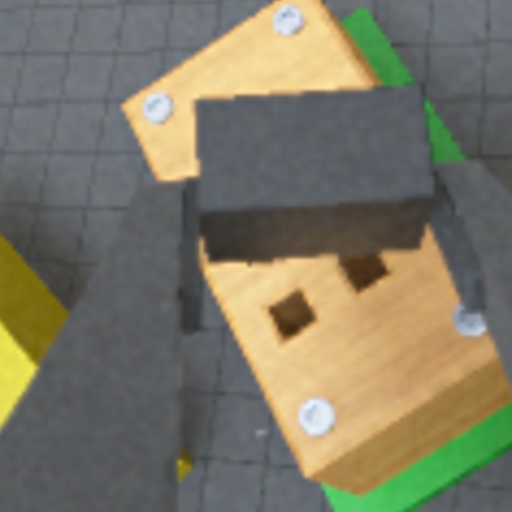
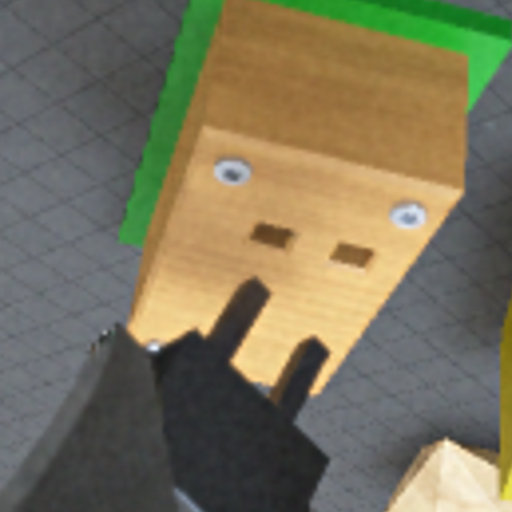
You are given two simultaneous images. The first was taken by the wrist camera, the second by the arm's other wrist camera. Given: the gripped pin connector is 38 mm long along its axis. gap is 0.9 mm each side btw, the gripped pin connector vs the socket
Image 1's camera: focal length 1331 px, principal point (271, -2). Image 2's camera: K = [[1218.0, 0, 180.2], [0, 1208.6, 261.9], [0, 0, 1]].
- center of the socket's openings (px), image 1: (326, 289)
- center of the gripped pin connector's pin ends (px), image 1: (305, 248)
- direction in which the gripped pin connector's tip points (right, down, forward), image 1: [0.00, 0.46, 0.89]
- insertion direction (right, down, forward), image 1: [0.36, 0.42, 0.83]
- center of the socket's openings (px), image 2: (311, 248)
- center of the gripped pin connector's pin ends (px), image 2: (285, 318)
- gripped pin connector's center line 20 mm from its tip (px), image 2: (226, 419)
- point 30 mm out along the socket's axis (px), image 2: (289, 438)
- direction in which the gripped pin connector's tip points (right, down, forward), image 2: [0.43, -0.62, 0.66]
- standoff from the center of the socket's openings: 11 mm
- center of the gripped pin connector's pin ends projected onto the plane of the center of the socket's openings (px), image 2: (293, 252)
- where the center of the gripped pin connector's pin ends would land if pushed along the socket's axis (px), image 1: (332, 269)
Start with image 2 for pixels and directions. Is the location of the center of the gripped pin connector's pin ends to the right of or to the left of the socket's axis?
left
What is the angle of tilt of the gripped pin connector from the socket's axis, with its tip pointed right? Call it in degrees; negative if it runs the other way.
17
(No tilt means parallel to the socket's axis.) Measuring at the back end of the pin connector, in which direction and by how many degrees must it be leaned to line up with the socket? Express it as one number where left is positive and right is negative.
-17°
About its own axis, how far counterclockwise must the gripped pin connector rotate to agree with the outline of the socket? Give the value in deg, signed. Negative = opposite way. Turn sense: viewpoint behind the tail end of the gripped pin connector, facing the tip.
24
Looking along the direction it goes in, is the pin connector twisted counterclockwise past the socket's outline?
No.
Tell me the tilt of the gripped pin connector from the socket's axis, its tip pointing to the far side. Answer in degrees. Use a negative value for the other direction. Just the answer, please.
14
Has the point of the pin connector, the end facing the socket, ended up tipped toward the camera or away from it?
Away from it
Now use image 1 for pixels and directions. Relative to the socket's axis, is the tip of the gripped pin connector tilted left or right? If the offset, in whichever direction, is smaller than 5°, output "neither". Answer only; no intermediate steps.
left
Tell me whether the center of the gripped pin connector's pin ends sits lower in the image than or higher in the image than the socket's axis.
higher
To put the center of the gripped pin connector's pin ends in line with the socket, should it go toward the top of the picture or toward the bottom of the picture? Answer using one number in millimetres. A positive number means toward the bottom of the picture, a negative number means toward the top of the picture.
3
